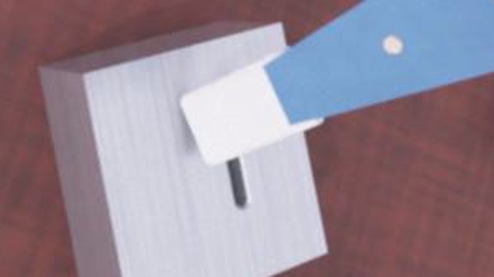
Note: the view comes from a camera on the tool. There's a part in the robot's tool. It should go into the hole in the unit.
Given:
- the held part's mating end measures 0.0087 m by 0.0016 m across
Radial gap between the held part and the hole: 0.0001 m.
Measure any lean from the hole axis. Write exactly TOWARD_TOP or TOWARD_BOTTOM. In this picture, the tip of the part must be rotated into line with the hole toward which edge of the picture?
TOWARD_TOP
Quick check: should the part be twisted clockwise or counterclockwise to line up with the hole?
clockwise
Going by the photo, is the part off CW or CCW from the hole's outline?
It's off 3° CCW.
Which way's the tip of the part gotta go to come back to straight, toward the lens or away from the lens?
Away
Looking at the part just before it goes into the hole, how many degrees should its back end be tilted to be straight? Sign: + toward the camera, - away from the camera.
+10°
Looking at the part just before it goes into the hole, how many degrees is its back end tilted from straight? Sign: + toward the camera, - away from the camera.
-10°
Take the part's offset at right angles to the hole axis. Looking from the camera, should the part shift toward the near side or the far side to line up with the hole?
Far side
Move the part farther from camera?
Yes
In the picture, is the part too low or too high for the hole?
It's too high in the picture.
